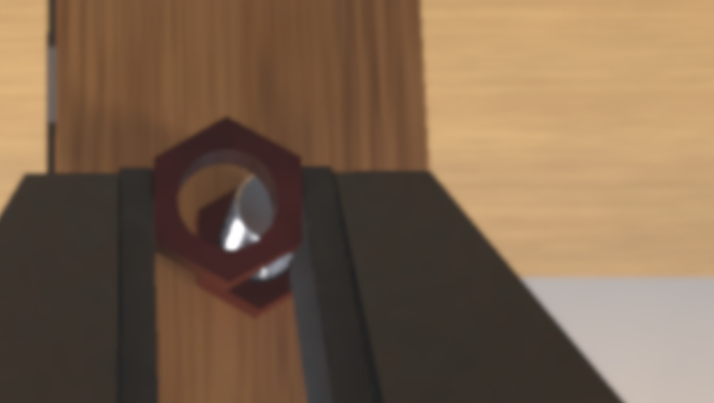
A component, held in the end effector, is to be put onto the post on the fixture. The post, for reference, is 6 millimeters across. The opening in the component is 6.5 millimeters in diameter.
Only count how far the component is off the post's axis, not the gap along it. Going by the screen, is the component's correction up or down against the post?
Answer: The correction is up on the screen.

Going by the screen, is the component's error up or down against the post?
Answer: The error is down on the screen.

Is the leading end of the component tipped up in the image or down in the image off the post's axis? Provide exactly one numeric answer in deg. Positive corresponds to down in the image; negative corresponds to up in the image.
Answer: -3

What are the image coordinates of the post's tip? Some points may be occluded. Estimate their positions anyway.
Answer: (275, 206)

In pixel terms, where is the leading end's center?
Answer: (223, 211)

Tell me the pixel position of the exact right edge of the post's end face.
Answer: (315, 205)

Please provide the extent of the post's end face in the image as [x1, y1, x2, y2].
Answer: [235, 168, 315, 244]

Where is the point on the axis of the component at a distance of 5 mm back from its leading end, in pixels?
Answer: (227, 198)

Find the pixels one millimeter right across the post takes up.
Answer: 13.8

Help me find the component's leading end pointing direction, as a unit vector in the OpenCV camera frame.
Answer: [0.09, 0.19, 0.98]

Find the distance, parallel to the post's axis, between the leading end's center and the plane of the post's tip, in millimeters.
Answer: Unclear from nearly end-on: about 5 to 18 mm. A side view would help.

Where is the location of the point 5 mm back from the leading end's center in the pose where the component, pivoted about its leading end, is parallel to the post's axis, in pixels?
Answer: (228, 194)

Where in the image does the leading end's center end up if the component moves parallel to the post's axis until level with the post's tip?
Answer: (216, 233)
